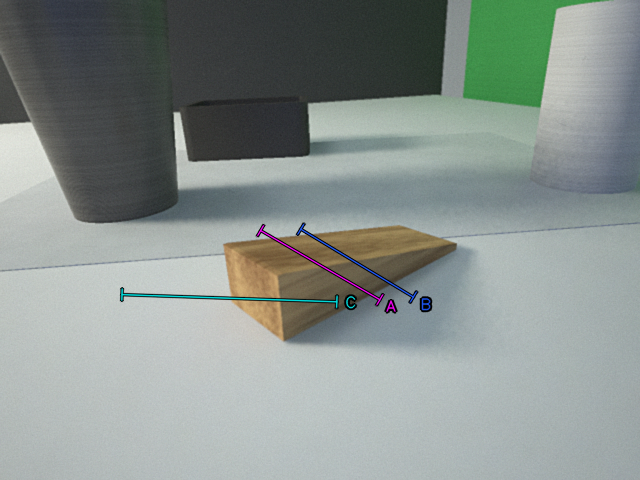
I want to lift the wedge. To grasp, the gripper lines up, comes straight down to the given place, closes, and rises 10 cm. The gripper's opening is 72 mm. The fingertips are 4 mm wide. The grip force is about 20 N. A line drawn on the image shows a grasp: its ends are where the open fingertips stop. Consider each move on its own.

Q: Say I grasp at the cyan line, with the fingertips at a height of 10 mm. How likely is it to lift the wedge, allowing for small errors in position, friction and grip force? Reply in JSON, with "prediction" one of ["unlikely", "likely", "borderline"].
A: {"prediction": "unlikely"}

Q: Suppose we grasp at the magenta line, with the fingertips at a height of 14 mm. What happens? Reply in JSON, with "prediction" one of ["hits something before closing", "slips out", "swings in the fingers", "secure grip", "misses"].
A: {"prediction": "secure grip"}
